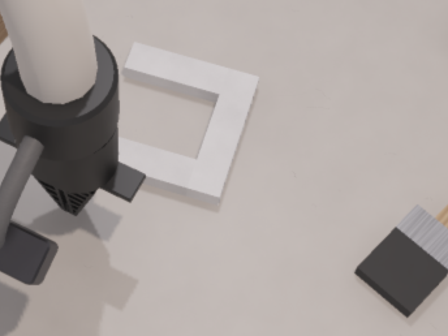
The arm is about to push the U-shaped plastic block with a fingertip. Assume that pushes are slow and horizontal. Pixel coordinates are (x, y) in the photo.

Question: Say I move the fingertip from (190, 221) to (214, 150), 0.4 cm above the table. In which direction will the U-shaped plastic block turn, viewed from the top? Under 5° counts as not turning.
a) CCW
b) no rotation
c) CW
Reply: a
